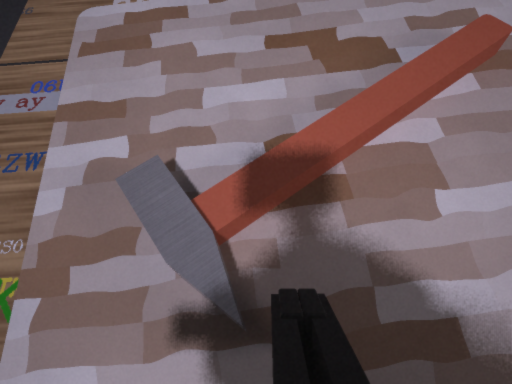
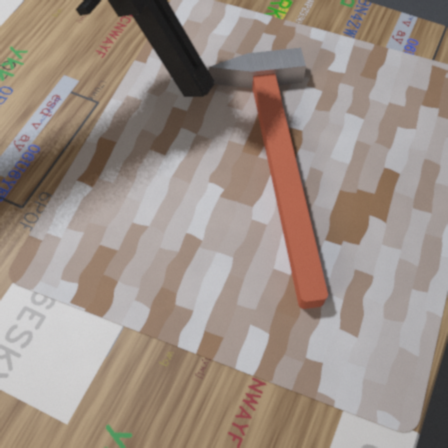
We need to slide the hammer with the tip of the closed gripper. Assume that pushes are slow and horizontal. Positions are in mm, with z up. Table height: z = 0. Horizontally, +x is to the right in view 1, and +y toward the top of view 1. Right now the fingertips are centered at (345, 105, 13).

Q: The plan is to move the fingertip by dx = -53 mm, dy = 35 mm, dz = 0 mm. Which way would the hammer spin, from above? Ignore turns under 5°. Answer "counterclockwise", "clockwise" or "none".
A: clockwise

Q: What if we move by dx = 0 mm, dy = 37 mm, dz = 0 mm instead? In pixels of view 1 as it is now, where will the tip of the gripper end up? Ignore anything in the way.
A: (292, 228)
